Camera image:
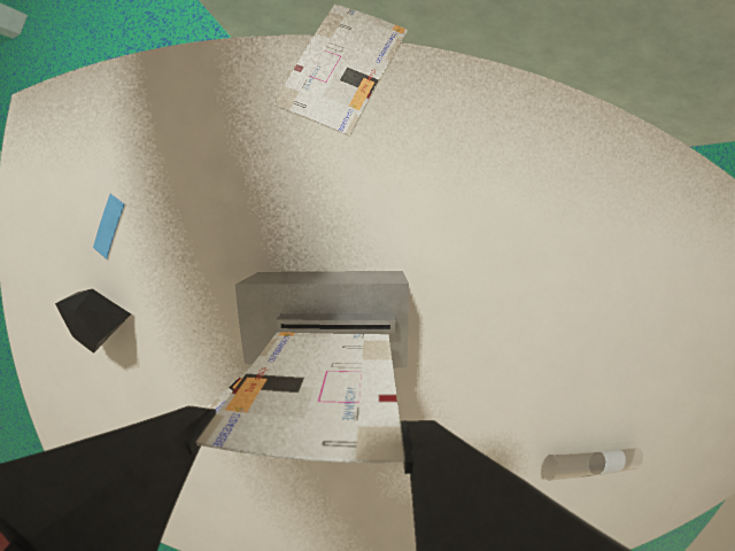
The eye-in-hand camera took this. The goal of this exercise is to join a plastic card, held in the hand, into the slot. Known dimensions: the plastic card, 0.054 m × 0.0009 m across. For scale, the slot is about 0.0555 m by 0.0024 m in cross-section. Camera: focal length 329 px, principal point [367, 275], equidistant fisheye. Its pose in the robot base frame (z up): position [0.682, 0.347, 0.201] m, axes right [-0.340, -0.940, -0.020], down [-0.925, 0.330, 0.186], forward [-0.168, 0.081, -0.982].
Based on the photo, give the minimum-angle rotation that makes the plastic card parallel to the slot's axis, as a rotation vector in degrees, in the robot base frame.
[0, 0, 0]

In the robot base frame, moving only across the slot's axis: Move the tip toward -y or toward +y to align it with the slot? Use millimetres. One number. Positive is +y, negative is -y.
-0.9

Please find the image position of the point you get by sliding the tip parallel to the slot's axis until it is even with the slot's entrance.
[333, 329]

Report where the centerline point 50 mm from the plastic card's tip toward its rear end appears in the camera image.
[315, 387]

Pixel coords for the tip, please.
[331, 334]

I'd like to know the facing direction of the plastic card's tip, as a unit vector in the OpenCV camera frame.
[0.01, -0.19, 0.98]

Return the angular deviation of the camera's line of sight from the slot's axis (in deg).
21°

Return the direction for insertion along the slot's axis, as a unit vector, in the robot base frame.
[0.00, 0.00, -1.00]

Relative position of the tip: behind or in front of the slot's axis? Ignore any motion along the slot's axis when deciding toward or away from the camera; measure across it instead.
Behind

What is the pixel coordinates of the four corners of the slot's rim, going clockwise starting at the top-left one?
[280, 323], [390, 324], [390, 329], [280, 328]

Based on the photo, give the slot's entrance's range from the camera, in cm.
16.4 cm

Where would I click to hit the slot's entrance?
[334, 327]
